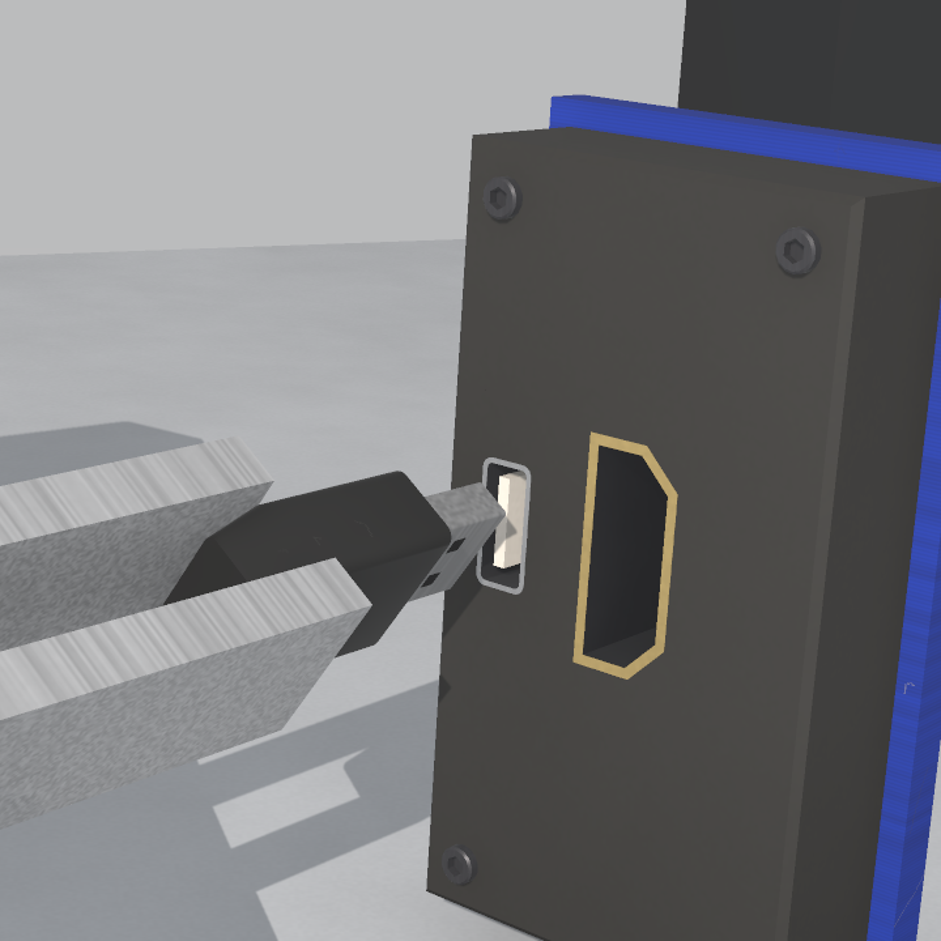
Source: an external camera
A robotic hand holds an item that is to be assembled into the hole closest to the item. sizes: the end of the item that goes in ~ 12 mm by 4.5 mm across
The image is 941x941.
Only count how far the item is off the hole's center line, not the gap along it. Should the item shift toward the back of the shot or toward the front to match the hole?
Toward the front
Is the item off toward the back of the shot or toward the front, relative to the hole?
Toward the back
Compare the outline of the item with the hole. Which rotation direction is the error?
Clockwise
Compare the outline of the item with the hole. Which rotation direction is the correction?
Counterclockwise
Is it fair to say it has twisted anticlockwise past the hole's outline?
No
